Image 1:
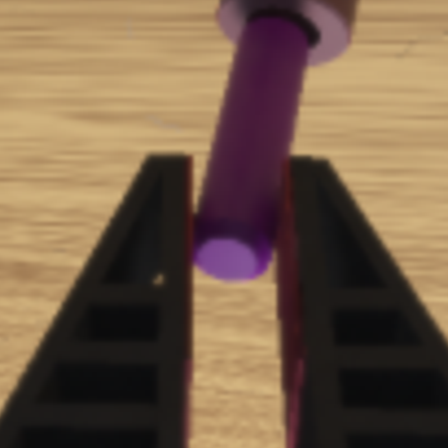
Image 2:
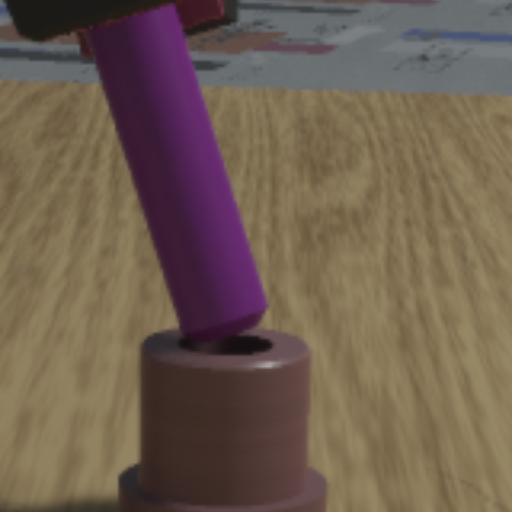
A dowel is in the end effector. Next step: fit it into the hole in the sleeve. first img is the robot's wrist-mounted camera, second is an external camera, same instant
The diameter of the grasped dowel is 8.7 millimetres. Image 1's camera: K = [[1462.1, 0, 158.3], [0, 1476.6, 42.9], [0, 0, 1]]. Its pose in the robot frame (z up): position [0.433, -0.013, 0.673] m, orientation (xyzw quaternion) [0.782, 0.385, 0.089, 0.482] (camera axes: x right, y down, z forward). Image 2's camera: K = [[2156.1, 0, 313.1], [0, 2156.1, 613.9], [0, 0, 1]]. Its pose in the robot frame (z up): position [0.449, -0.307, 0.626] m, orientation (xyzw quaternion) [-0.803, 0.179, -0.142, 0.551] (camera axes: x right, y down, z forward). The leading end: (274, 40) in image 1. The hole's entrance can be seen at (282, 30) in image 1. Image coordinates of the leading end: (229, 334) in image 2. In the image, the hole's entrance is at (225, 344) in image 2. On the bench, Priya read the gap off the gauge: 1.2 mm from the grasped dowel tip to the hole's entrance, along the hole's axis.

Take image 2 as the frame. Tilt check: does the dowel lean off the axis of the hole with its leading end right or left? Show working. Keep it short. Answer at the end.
Leading end at (229, 334)
20 mm back along its center line: (164, 128)
If it were straight, that would be at (233, 120)
The difference has a component of 69.8 px left
At about 10.82 px/mm, that's 69.8 / 10.82 = 6.5 mm
Its back end leans asin(6.5 / 20) = 19° that way, so its leading end points right
So: right

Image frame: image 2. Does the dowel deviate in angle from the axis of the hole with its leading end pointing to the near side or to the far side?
near side

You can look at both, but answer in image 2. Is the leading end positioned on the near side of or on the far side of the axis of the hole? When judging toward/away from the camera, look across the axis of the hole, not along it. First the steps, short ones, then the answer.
Image 2: leading end at (229, 334), hole at (225, 344)
Image 1: leading end at (274, 40), hole at (282, 30)
Let g be the gap along the axis, d the offset away from image 2's camera, and s the offset to the right in image 2
s ≈ 0.4 mm
In image 2 it looks 0.9 mm out along the axis: 0.97 g + 0.23 d = 0.9
In image 1 it looks -0.7 mm across the axis (right is positive): 0.92 d + 0.4 s = -0.7
Solving: g = 1.1 mm, d = -0.9 mm
So: near side

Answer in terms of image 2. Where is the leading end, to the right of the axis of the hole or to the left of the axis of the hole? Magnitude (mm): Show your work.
Leading end at (229, 334), hole at (225, 344)
Gap along the axis ≈ 1.2 mm
Pushed straight in, it lands at (229, 346)
Its miss has a component of 4.2 px right
Scale that way ≈ 10.48 px/mm
Offset = 4.2 / 10.48 = 0.4 mm
So: right, 0.4 mm

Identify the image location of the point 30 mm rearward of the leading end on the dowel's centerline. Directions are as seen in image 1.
(238, 210)

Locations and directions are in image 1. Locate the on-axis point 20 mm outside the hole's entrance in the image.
(249, 176)

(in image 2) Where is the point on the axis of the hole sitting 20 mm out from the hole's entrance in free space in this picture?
(229, 132)

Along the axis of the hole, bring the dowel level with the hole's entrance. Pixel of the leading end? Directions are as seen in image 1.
(276, 32)
